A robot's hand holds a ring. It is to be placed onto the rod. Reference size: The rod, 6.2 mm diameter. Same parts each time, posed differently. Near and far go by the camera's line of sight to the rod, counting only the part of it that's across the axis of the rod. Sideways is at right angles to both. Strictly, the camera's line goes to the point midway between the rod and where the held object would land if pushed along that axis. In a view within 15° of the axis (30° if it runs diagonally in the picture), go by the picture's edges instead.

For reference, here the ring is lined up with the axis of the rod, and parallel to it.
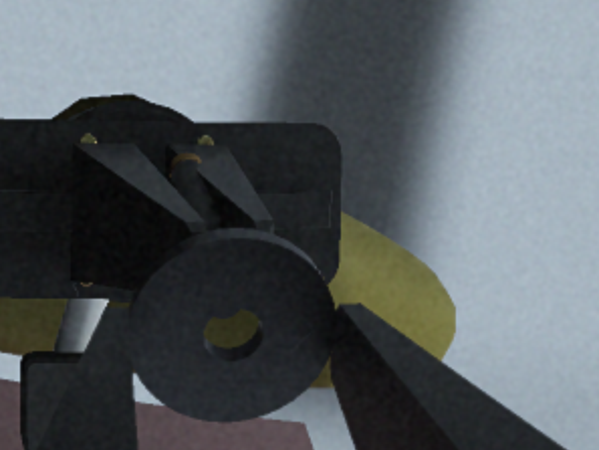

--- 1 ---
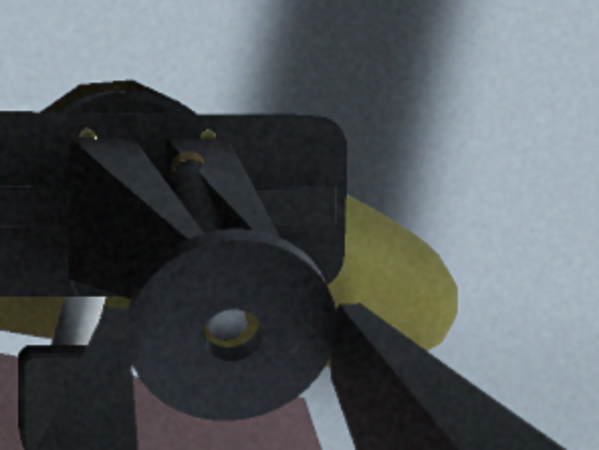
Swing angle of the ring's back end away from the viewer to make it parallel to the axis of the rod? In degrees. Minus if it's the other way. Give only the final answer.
0
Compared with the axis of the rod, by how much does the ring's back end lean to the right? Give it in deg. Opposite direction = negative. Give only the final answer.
-1
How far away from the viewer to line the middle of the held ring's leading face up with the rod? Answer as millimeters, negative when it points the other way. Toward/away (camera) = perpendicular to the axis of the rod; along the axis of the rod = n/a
0.6
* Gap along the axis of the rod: 0.5 mm

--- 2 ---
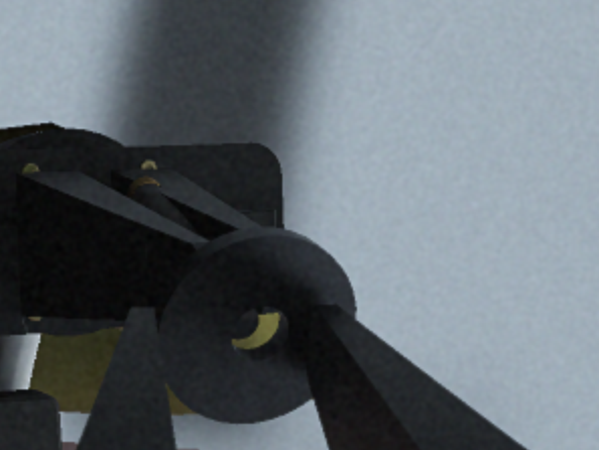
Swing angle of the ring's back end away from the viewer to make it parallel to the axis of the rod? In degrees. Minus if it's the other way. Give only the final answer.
0
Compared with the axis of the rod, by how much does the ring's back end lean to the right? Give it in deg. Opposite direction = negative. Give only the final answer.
0
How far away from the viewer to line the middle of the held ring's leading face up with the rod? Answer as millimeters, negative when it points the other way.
0.2
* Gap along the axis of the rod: 2.3 mm

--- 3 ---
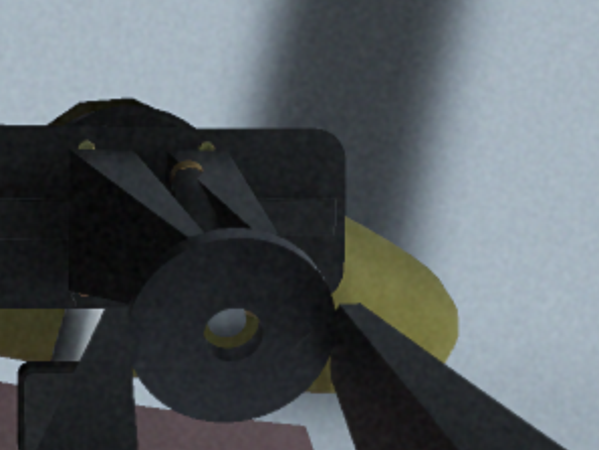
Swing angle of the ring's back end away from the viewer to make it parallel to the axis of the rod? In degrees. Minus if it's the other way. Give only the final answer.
0
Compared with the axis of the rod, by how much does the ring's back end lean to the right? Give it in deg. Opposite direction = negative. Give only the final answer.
0
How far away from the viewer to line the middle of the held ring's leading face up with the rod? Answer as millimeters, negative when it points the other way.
-0.1
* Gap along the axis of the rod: 0.7 mm

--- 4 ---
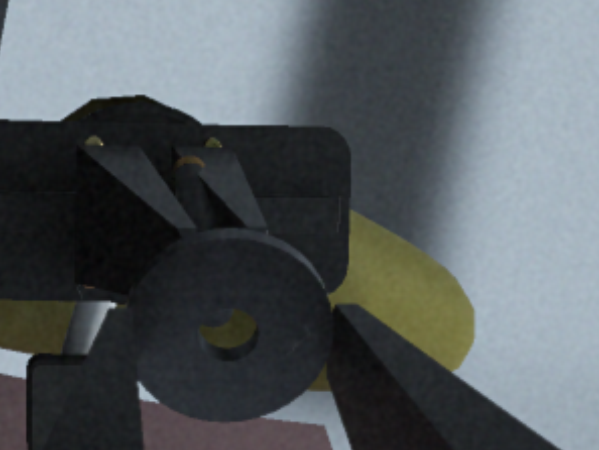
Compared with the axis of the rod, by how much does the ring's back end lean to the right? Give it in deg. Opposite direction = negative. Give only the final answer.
-3
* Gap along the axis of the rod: 4.3 mm

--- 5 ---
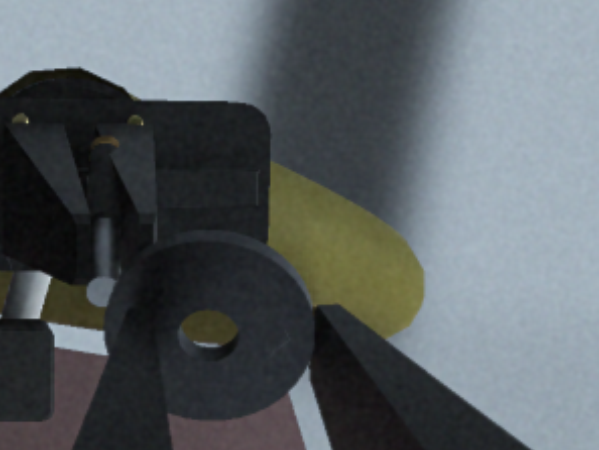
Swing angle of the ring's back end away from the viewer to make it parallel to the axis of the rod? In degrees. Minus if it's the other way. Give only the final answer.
1
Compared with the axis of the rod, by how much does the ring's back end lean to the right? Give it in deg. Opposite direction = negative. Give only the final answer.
-9
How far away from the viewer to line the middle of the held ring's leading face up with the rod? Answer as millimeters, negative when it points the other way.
1.9
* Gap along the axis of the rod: 17.3 mm

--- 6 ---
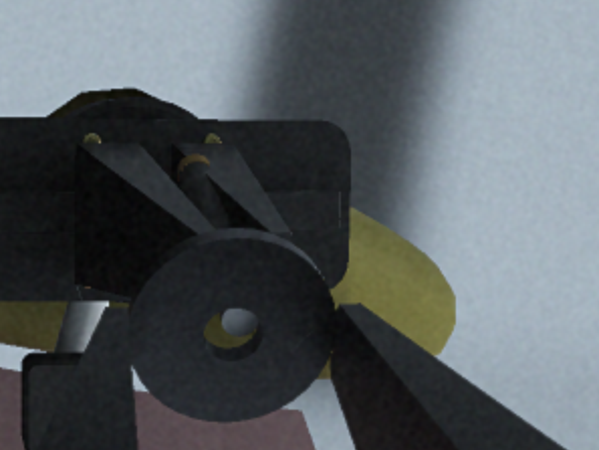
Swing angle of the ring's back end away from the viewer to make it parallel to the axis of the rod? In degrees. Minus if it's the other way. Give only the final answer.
1
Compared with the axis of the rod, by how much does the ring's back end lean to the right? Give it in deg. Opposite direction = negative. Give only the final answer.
0
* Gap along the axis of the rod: 0.5 mm

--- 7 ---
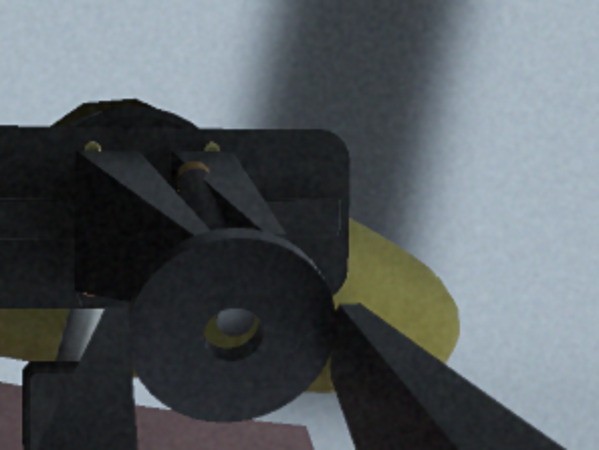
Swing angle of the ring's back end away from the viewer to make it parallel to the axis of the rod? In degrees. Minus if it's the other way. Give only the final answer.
0
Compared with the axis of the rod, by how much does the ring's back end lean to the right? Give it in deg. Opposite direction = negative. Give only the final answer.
0
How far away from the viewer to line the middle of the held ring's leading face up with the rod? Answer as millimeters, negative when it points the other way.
0.8
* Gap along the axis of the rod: 1.8 mm
